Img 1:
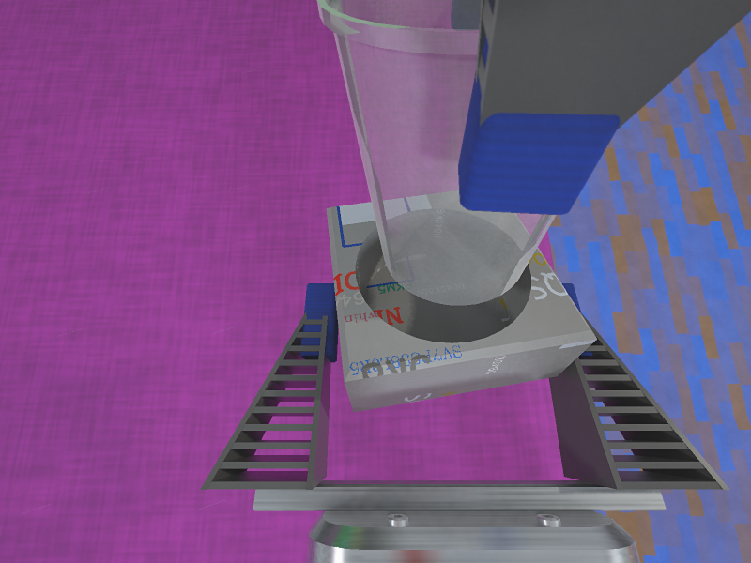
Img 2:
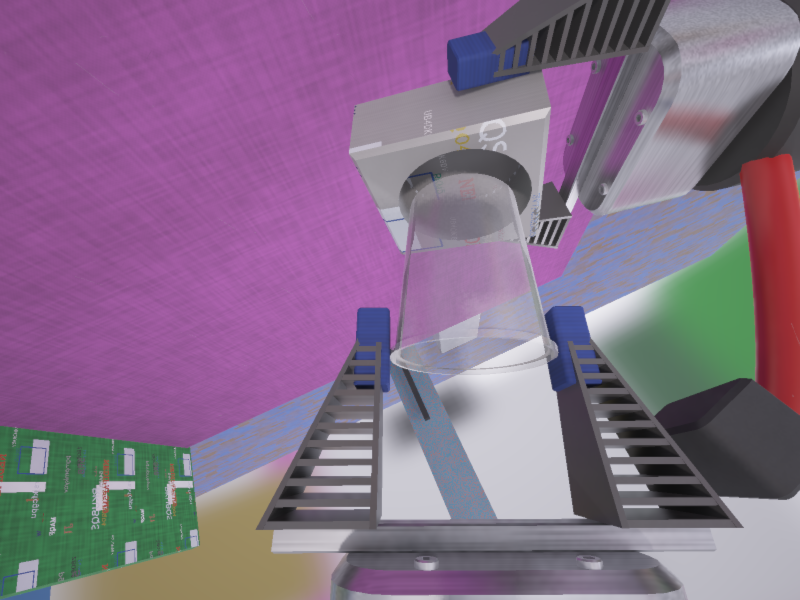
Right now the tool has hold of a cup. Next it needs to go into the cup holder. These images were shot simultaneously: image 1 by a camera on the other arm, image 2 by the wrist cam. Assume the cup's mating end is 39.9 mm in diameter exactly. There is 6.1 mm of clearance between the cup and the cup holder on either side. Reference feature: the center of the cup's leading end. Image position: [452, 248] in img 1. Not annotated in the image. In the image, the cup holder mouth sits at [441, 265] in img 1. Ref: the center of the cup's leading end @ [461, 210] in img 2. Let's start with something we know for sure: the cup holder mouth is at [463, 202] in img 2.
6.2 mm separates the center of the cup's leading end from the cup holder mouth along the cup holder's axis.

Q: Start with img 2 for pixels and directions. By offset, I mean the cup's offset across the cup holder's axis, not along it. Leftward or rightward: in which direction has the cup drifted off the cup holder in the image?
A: Leftward
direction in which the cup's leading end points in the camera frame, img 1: [0.09, 0.61, 0.79]
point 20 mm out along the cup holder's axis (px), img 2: [466, 243]
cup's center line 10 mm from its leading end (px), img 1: [455, 222]
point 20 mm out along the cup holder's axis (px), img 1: [450, 214]
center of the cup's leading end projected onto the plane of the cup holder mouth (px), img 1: [449, 262]

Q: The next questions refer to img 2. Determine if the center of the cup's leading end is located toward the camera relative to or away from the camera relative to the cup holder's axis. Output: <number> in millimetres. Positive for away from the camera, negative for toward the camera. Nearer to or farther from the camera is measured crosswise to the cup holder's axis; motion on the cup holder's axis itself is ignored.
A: -2.7

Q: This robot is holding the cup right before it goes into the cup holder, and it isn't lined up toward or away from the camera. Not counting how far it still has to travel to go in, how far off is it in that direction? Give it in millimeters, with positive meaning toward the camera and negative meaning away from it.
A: +2.7 mm
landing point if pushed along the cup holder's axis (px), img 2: [460, 198]

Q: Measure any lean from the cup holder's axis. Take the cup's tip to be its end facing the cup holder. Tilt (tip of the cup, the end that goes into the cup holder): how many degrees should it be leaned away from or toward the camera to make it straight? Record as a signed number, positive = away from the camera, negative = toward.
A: 3°

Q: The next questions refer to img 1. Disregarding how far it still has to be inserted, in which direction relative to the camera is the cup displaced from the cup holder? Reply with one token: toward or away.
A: away
